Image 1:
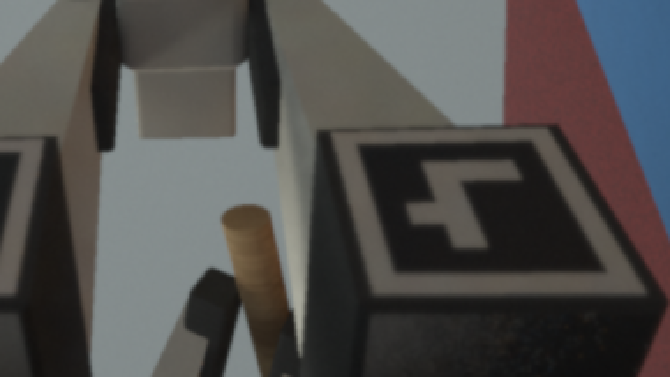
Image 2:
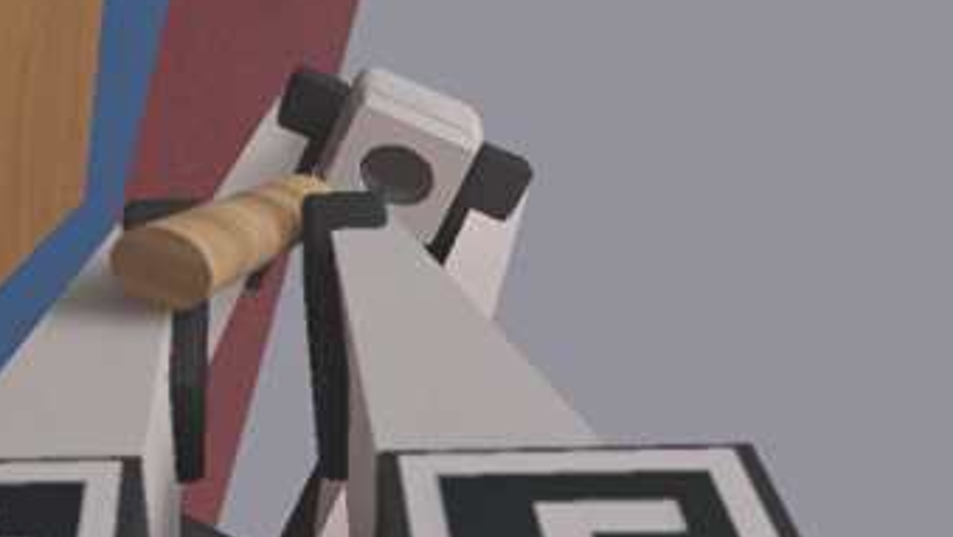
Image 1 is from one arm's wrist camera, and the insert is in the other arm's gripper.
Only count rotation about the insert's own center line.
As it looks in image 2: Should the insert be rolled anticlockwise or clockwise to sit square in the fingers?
anticlockwise
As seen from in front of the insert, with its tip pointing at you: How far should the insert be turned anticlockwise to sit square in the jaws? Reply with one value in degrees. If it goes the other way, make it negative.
-20
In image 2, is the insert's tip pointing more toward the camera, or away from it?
away
